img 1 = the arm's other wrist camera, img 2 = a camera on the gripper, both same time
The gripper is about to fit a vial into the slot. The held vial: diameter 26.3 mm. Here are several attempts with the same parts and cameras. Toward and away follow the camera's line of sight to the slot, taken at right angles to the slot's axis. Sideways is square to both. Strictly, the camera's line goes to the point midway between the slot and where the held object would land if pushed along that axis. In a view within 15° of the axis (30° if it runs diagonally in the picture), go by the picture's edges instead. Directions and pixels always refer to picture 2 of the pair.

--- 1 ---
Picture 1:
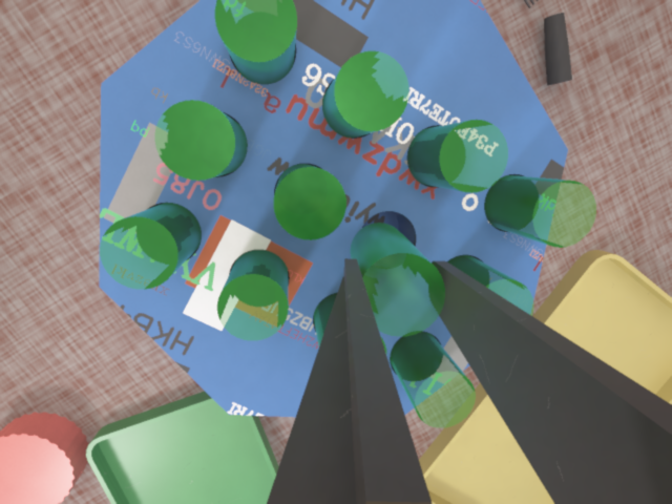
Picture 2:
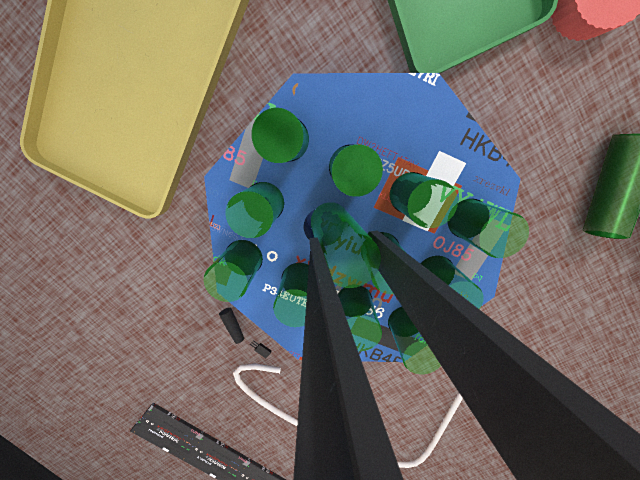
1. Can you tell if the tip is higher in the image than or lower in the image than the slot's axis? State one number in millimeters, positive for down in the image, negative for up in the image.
-4.9
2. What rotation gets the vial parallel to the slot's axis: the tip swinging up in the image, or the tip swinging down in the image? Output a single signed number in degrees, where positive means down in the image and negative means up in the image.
1
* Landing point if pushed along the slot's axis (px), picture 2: (329, 220)
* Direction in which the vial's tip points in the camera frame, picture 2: [-0.09, -0.31, 0.95]

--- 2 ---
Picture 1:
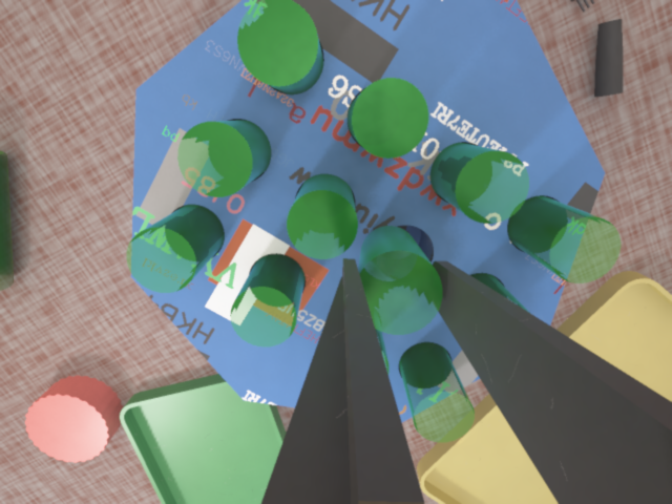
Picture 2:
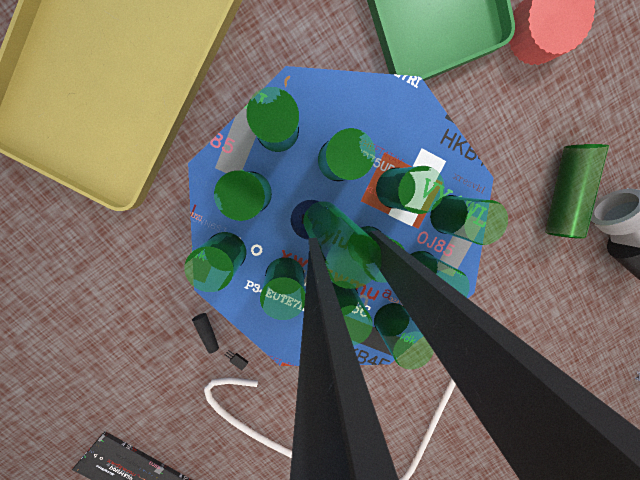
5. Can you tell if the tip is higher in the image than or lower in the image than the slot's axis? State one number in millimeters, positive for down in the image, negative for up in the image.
-0.3
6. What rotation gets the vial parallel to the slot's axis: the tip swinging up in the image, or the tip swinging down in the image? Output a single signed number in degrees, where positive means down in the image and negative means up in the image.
7
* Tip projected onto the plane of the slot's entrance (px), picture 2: (322, 219)
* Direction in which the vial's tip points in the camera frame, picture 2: [-0.18, -0.33, 0.93]

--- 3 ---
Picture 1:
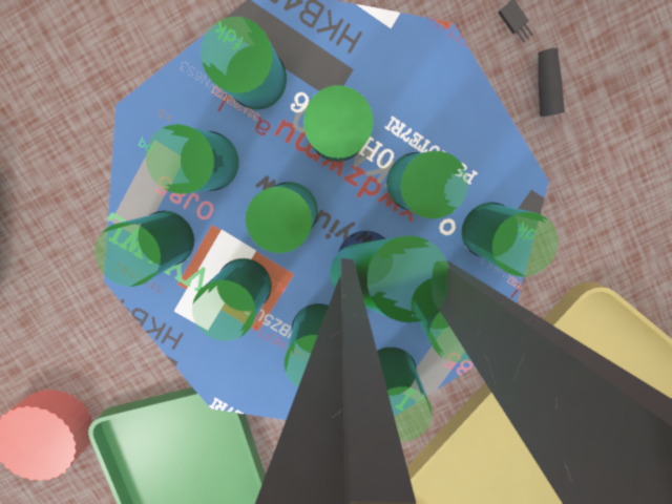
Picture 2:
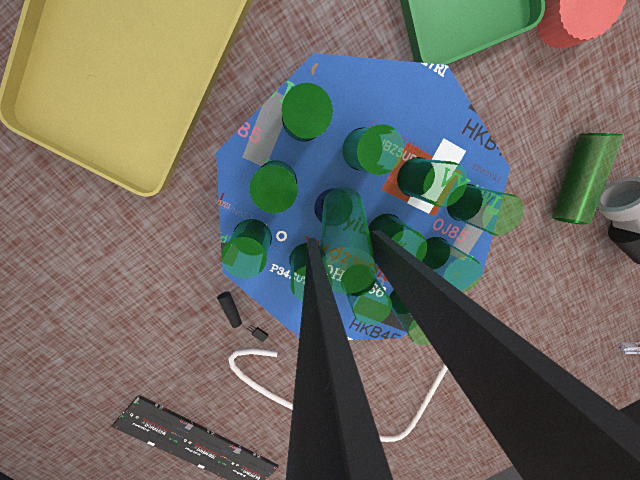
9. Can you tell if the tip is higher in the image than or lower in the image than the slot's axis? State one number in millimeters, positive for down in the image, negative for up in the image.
-4.6
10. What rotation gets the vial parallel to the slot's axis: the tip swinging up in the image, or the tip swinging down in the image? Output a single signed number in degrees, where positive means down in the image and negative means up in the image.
13
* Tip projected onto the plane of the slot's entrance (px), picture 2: (339, 201)
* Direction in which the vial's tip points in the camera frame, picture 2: [0.06, -0.52, 0.85]

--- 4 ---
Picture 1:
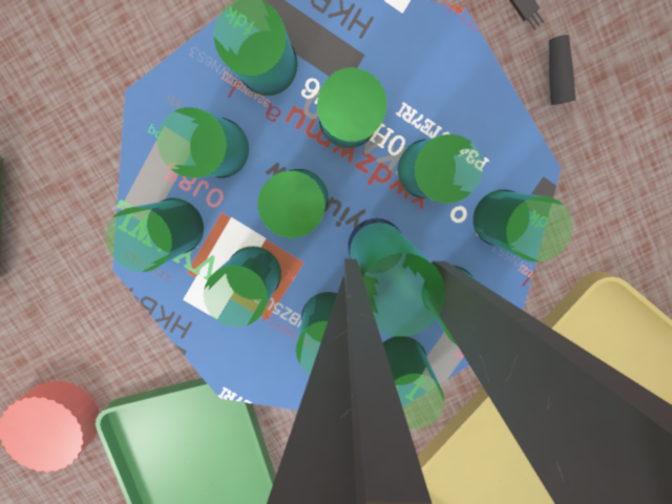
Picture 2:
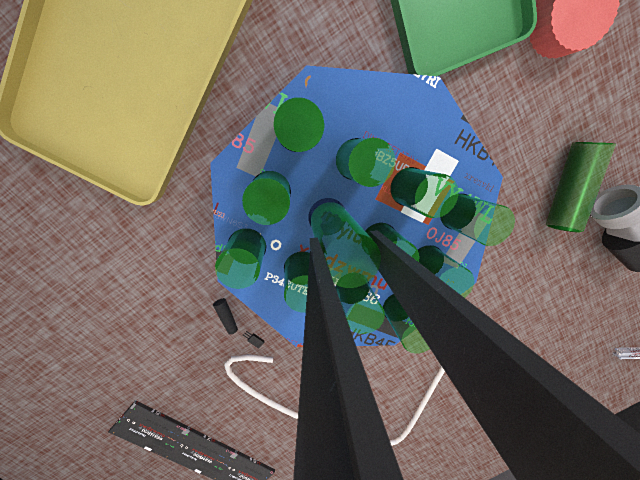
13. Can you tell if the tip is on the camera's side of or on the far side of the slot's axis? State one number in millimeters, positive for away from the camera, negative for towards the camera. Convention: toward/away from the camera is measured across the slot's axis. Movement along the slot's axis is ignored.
0.0
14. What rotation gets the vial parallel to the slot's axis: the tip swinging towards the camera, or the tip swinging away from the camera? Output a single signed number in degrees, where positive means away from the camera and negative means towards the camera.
0
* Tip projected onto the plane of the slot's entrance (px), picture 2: (327, 217)
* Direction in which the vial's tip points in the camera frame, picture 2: [-0.09, -0.31, 0.95]

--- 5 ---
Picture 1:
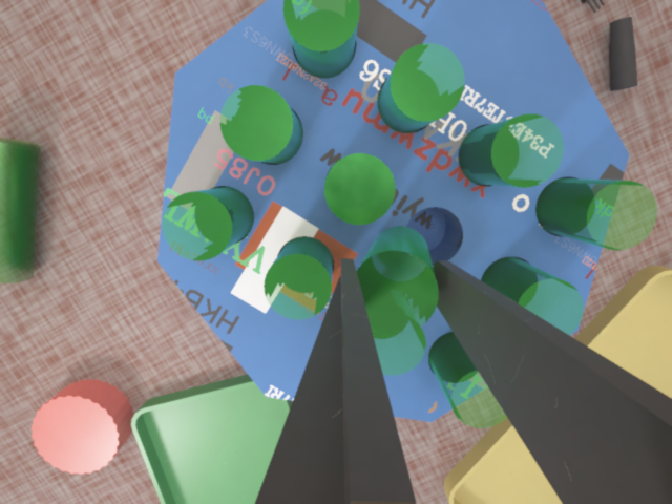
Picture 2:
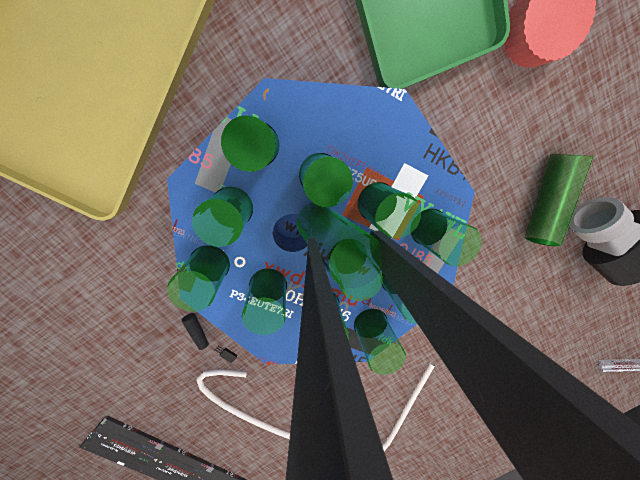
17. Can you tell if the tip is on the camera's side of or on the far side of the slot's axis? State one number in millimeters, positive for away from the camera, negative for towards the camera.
-6.8
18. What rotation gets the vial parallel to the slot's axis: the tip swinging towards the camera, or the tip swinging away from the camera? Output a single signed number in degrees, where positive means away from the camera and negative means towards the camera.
2
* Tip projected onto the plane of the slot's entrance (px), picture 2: (314, 219)
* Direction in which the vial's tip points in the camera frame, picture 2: [-0.26, -0.31, 0.91]

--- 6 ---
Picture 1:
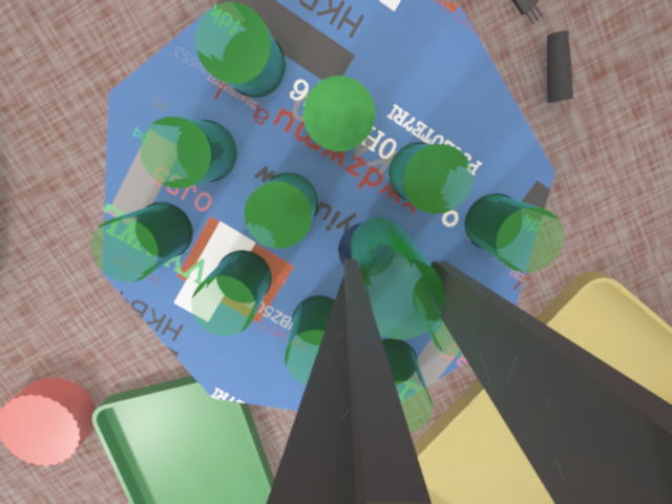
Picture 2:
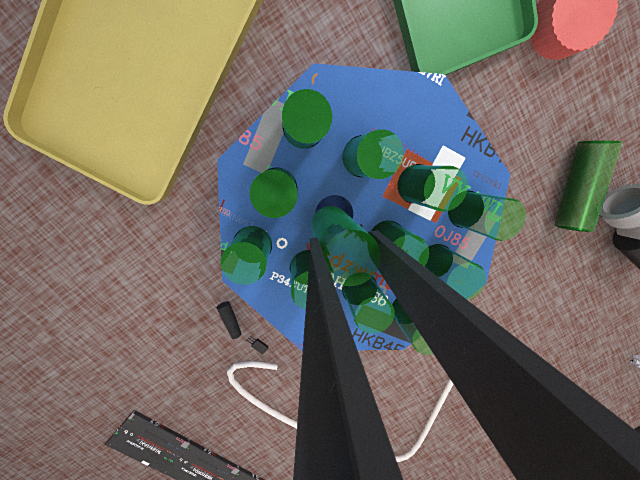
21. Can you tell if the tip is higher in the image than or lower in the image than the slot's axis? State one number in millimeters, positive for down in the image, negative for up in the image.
5.4
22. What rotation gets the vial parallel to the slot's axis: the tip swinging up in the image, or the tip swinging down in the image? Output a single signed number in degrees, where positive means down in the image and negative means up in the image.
0
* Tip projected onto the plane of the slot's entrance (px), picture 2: (328, 222)
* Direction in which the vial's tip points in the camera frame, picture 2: [-0.08, -0.26, 0.96]
